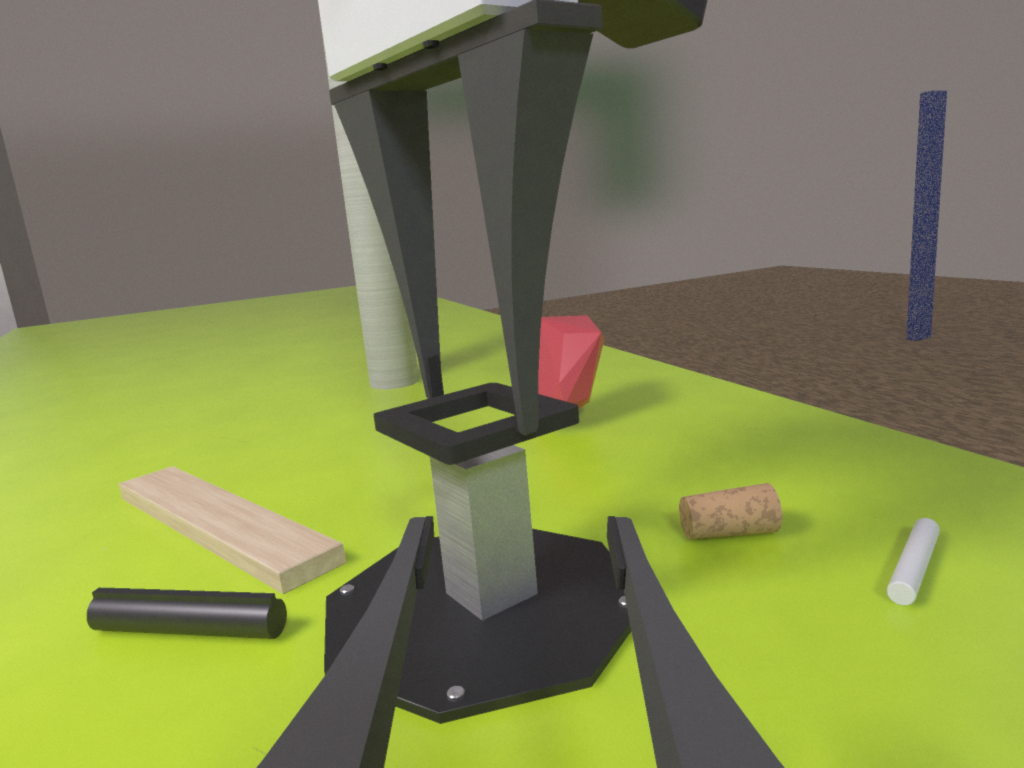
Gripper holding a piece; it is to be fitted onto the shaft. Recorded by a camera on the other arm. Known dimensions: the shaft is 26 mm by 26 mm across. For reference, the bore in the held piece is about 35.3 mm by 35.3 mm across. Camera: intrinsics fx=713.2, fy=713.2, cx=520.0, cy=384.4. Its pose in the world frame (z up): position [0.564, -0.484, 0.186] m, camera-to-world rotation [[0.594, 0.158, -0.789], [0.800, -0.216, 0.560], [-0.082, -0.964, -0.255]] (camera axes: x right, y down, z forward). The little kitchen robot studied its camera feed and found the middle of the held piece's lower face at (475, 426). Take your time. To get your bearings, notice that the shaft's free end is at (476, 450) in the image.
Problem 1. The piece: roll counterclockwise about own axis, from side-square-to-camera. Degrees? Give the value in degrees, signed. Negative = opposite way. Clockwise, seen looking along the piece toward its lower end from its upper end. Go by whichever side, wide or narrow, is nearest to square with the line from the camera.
31
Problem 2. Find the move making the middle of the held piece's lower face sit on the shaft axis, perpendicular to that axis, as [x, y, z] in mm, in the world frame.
[-1.7, 0.5, 0.0]
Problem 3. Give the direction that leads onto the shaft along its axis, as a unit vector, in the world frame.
[0.00, 0.00, -1.00]
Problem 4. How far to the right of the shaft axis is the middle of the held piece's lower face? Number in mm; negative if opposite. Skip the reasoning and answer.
0.5
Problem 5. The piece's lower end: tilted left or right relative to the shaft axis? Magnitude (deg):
0°
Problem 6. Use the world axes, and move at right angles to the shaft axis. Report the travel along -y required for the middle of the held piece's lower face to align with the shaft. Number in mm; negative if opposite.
-0.5
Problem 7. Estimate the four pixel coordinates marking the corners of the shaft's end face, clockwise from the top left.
(429, 452), (486, 434), (525, 449), (465, 469)
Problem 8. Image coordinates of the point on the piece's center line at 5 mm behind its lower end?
(473, 413)
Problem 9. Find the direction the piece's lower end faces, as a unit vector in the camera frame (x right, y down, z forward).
[0.08, 0.96, 0.25]
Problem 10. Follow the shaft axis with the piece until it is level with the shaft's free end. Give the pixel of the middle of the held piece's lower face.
(478, 452)
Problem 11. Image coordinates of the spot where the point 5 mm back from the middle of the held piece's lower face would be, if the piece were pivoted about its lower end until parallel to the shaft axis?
(474, 413)
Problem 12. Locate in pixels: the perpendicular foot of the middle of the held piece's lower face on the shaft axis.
(473, 425)
